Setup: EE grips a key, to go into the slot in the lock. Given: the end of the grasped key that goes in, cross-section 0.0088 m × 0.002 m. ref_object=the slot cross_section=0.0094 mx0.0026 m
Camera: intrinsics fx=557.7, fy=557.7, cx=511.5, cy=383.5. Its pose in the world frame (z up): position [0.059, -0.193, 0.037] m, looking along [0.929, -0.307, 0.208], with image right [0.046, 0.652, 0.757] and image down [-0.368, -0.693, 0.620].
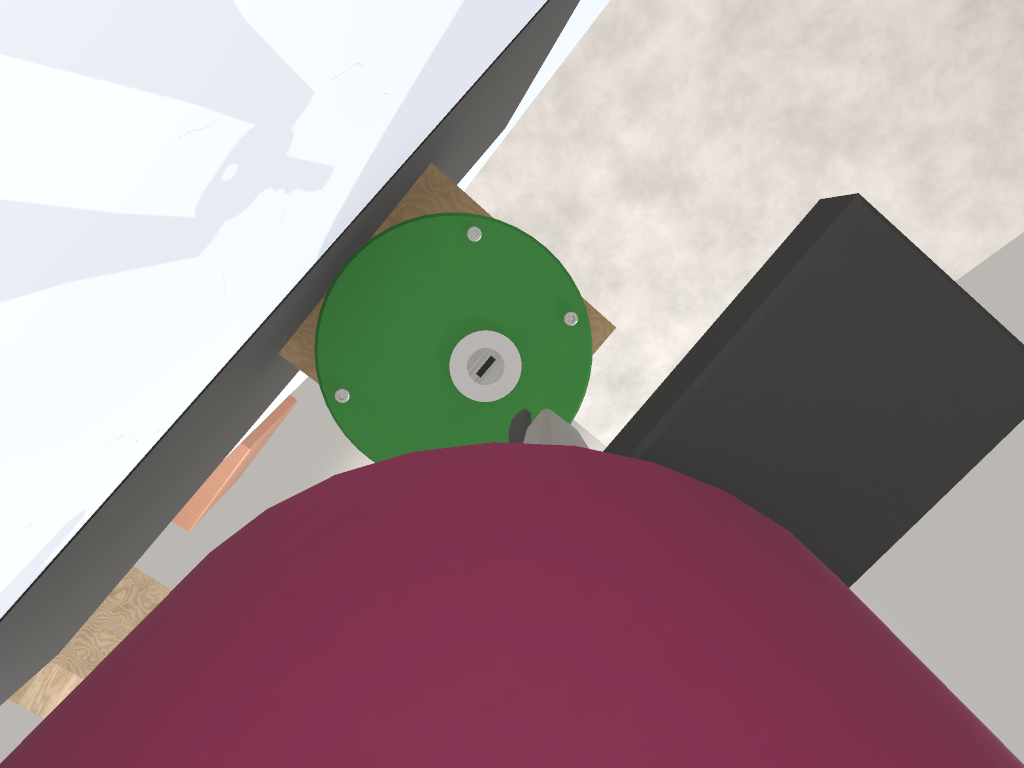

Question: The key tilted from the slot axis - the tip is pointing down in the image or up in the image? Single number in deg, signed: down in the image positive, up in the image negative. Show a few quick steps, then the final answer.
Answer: Tip at (517, 419)
10 mm back along its center line: (517, 432)
If it were straight, that would be at (522, 428)
The difference has a component of 4.0 px down in the image
At about 3.9 px/mm, that's 4.0 / 3.9 = 1.0 mm
Its tail end leans asin(1.0 / 10) = 6° that way, so its tip points up in the image
=> -6
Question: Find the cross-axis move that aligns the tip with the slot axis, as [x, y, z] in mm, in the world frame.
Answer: [0.0, -0.1, -3.9]
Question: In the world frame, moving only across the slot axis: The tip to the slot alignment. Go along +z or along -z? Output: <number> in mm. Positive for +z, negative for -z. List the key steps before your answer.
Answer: Move right ≈ -3.1 mm, along [0.16, 0.63, 0.76]
Move down in the image ≈ -2.5 mm, along [-0.19, -0.74, 0.65]
z: -3.1 × 0.76 + -2.5 × 0.65 = -4.0 mm
=> -4.0
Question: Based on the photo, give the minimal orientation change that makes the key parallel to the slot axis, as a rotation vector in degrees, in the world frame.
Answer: [0, 2, -9]
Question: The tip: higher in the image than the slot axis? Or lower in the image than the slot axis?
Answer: lower
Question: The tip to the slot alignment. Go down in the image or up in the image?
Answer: up
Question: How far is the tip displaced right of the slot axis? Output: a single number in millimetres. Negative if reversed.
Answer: 3.1
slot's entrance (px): (485, 366)
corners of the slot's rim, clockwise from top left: (490, 355), (495, 359), (480, 377), (475, 373)
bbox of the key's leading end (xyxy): [511, 413, 523, 424]
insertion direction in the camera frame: [-0.12, -0.18, 0.98]
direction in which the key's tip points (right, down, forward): [0.01, -0.29, 0.96]
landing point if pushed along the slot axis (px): (493, 372)
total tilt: 9 deg
